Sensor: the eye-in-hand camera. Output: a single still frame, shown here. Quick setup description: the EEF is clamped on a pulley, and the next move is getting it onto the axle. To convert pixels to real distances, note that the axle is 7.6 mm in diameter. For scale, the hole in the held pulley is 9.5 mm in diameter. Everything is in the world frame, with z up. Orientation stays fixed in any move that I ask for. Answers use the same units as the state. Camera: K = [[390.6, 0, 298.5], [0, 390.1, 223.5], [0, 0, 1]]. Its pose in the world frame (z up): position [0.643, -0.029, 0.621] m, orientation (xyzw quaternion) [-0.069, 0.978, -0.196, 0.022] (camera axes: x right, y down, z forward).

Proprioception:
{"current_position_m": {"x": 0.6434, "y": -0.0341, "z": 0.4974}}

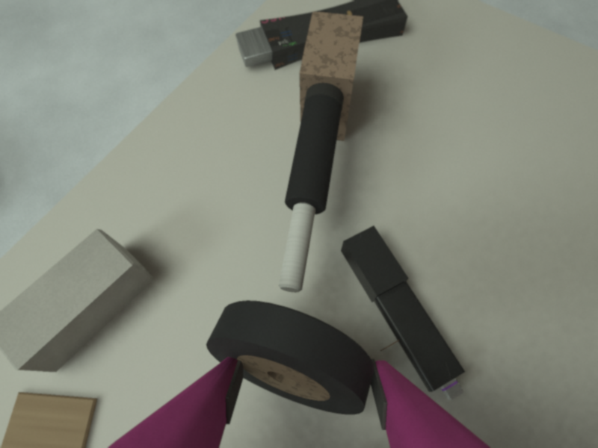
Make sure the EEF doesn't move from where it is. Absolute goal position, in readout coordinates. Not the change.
{"x": 0.6434, "y": -0.0341, "z": 0.4974}
